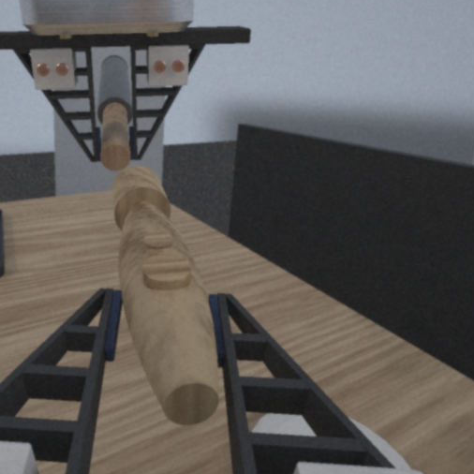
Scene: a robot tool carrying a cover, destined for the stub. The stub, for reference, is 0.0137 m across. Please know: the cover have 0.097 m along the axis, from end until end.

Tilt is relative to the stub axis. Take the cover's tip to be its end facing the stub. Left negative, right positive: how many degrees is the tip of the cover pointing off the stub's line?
-3°

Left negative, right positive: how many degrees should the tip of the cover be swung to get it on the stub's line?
3°

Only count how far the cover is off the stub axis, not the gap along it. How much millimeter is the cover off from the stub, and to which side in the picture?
8.1 mm to the right

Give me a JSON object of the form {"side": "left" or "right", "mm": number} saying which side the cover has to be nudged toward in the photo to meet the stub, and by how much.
{"side": "left", "mm": 8.1}

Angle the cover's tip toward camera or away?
toward

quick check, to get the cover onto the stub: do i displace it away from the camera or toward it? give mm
away from the camera, 1.0 mm

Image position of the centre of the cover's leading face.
(136, 188)

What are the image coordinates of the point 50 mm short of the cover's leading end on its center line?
(153, 255)

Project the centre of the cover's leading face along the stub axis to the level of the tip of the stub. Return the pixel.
(133, 155)

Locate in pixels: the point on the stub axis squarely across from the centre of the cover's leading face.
(116, 191)

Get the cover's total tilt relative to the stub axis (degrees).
10°
